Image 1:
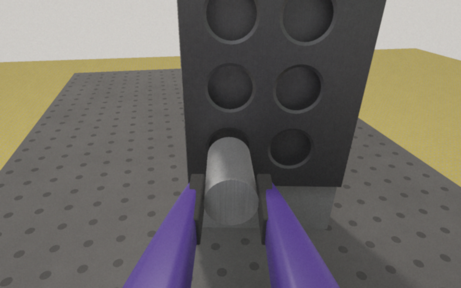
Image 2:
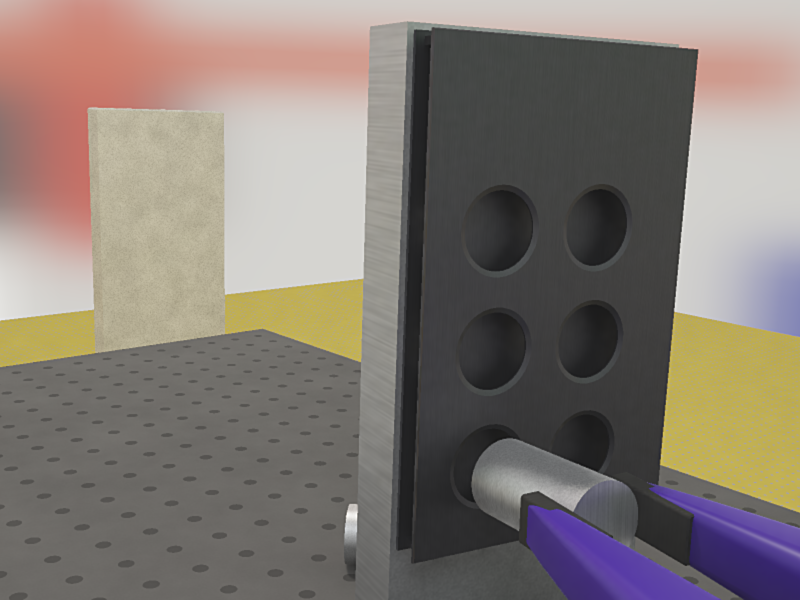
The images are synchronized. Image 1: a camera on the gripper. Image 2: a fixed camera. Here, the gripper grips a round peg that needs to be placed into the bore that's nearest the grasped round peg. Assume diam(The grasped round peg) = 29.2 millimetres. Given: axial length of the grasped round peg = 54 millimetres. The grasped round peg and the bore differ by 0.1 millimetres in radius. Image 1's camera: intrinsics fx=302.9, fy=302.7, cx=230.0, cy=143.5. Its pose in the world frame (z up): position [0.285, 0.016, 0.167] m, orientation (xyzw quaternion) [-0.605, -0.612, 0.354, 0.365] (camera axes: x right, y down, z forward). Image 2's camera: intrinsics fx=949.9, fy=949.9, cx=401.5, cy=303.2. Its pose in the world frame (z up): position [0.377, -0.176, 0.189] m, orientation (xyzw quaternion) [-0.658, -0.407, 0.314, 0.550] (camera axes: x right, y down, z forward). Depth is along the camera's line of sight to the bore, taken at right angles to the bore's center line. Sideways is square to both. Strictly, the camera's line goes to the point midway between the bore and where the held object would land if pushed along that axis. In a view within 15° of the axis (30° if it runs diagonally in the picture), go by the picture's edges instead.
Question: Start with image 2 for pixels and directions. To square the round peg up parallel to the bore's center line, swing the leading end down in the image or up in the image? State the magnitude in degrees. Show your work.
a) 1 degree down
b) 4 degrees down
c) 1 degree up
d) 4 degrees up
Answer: Leading end at (504, 477)
50 mm back along its center line: (596, 520)
If it were straight, that would be at (592, 531)
The difference has a component of 10.9 px up in the image
At about 3.12 px/mm, that's 10.9 / 3.12 = 3.5 mm
Its rear end leans asin(3.5 / 50) = 4° that way, so its leading end points down in the image
Final answer: d
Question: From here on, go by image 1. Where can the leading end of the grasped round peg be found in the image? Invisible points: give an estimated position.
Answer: (228, 156)
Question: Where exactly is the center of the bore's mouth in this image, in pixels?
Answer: (229, 148)
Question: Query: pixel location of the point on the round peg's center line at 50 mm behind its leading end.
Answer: (231, 199)
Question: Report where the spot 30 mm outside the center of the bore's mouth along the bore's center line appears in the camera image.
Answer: (228, 171)
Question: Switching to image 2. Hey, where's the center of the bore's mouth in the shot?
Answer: (488, 466)
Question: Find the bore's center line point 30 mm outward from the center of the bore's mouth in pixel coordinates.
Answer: (535, 495)
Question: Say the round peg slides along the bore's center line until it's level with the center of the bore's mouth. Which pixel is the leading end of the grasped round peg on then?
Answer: (487, 467)
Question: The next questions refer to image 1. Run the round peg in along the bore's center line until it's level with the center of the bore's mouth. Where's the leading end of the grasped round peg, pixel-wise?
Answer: (228, 148)
